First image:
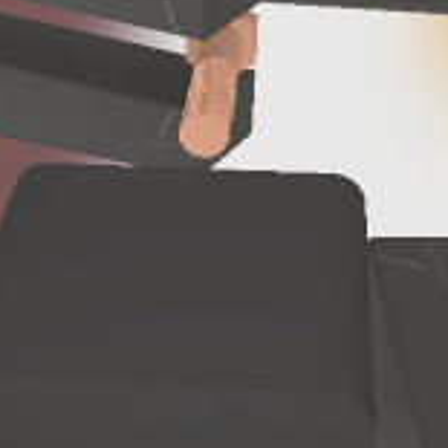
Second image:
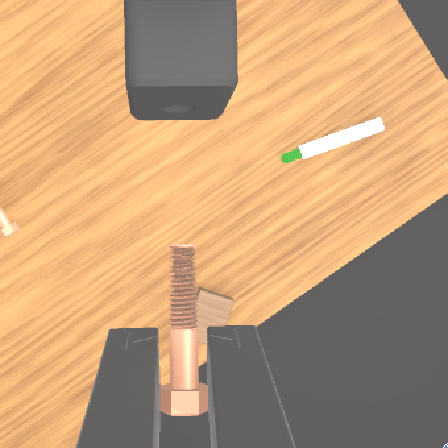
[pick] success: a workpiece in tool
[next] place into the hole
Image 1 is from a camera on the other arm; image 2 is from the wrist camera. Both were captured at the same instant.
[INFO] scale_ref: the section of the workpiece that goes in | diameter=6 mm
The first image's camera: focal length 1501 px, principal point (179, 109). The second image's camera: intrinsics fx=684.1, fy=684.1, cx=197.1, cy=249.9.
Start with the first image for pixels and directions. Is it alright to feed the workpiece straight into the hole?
No. Move the workpiece 5.0 mm right. Then guide it straight in.
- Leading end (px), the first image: (204, 136)
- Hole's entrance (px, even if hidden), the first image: (232, 258)
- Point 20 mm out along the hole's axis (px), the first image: (243, 170)
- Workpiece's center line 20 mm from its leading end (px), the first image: (216, 69)
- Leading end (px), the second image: (182, 244)
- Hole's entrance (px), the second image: (179, 109)
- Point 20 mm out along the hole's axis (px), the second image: (181, 205)
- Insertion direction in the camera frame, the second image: [-0.02, -1.00, 0.00]
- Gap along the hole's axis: 28.3 mm
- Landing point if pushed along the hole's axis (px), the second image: (179, 104)
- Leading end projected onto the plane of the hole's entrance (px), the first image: (182, 255)
